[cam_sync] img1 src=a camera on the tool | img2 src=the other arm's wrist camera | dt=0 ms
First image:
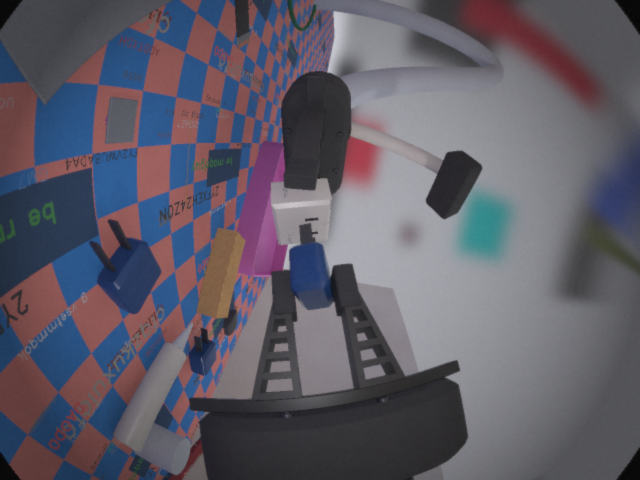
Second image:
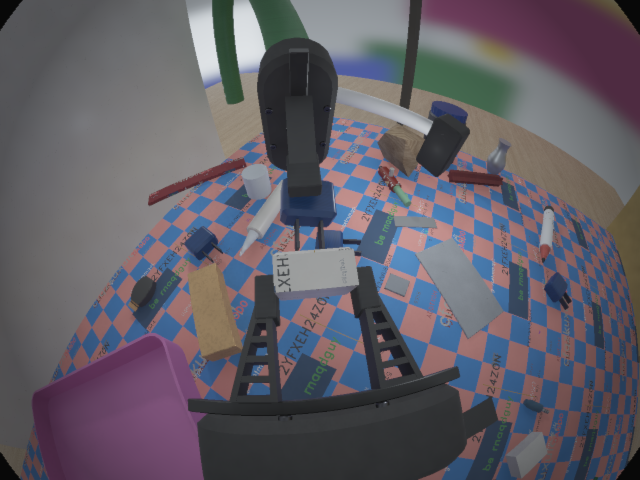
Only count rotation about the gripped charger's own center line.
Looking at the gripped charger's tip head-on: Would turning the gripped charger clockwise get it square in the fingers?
No
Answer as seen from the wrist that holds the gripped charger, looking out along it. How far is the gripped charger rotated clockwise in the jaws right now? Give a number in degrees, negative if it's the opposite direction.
-11
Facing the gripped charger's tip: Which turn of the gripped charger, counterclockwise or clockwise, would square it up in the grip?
Counterclockwise
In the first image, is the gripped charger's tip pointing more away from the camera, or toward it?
Away
